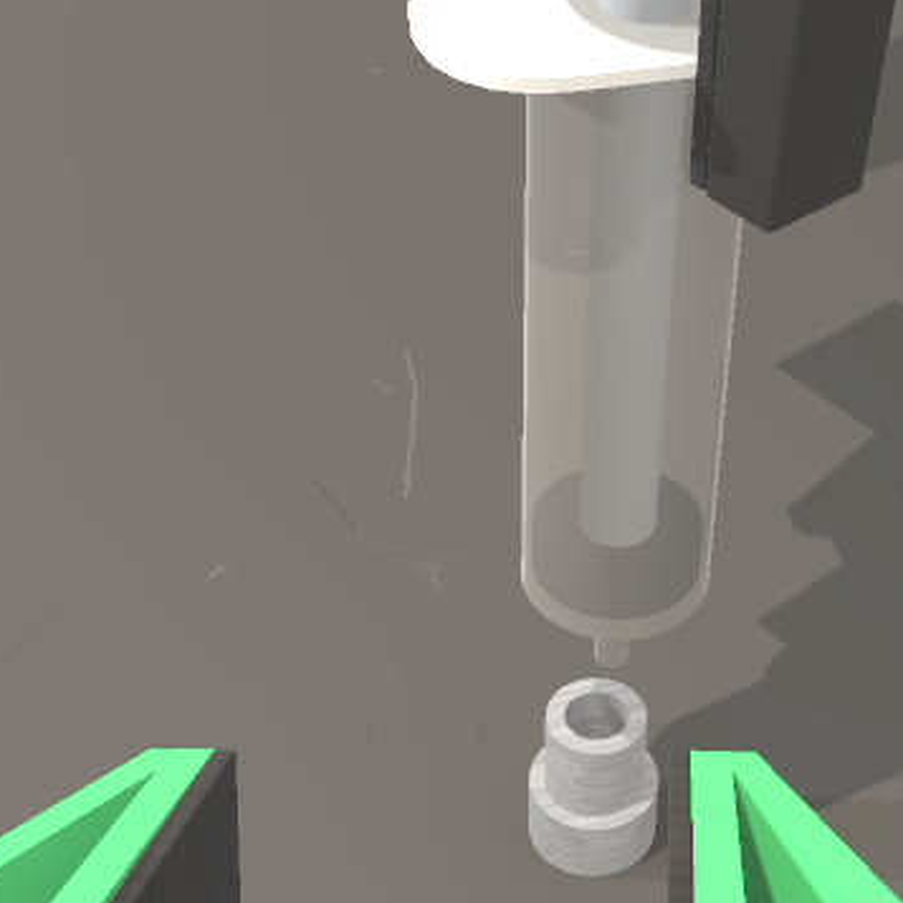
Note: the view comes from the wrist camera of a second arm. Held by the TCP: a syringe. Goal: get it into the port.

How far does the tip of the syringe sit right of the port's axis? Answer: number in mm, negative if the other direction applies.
1
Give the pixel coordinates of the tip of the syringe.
[611, 655]
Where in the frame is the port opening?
[596, 715]
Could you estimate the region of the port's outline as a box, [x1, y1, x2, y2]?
[564, 691, 628, 739]
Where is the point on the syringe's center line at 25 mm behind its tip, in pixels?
[619, 501]
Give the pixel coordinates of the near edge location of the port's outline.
[595, 739]
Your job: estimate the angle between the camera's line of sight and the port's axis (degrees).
42 deg
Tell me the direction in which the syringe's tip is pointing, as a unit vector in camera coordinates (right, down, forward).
[-0.06, 0.79, 0.61]
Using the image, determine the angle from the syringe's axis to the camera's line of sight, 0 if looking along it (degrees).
44 deg
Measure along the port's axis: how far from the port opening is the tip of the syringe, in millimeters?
11 mm
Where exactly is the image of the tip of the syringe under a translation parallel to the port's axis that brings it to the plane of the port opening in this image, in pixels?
[608, 717]
